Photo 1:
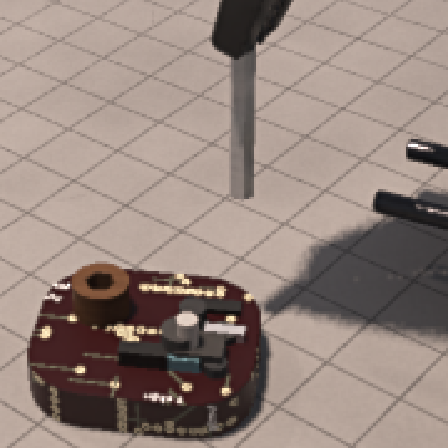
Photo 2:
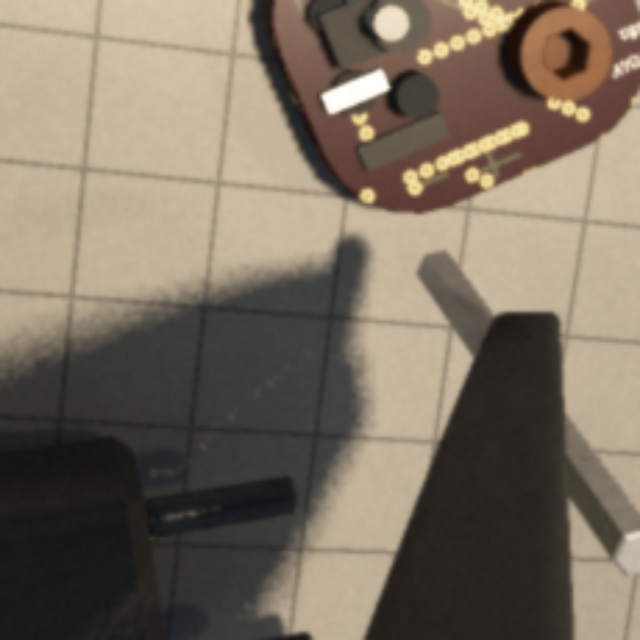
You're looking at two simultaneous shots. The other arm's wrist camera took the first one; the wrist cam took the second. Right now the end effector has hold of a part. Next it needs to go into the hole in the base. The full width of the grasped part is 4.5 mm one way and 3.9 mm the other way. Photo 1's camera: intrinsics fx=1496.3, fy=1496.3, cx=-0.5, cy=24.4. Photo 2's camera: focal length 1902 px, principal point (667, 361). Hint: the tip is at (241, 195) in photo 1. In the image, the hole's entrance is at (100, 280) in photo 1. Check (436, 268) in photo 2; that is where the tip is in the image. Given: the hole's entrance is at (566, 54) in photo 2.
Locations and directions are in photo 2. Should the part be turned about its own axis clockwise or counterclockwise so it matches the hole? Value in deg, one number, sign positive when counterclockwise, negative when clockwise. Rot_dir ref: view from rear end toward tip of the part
+15
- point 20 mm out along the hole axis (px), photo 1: (94, 185)
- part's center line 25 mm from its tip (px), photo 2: (517, 382)

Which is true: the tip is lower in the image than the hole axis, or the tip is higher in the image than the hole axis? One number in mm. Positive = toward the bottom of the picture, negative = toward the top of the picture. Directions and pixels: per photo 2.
+19.3

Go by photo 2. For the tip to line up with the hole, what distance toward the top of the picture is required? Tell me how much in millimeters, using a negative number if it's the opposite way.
+19.3
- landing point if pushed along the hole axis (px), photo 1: (241, 249)
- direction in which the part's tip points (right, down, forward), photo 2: [-0.39, -0.46, 0.80]

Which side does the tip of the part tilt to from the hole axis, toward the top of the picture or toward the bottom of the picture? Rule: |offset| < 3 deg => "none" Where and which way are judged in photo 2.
up

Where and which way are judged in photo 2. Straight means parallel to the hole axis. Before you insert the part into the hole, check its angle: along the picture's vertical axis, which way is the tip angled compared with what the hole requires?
Up
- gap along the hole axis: 11.6 mm

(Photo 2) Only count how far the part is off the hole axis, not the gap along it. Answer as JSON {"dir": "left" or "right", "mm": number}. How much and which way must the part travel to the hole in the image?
{"dir": "right", "mm": 17.5}

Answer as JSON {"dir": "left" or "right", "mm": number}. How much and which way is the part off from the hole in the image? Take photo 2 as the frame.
{"dir": "left", "mm": 17.5}
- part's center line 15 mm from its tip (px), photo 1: (242, 114)

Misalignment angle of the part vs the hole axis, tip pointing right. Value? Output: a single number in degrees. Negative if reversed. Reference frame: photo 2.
-4

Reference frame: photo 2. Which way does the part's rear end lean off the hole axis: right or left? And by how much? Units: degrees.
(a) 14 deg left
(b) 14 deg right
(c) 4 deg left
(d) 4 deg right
d
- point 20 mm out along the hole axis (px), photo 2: (624, 82)
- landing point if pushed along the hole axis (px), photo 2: (412, 242)

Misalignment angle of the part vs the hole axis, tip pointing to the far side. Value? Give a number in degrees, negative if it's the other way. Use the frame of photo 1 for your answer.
-12

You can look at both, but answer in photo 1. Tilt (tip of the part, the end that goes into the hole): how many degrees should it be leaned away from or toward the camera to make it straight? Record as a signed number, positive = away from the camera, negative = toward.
12°

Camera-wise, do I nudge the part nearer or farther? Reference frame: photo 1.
nearer

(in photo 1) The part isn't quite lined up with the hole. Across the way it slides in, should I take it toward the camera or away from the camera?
toward
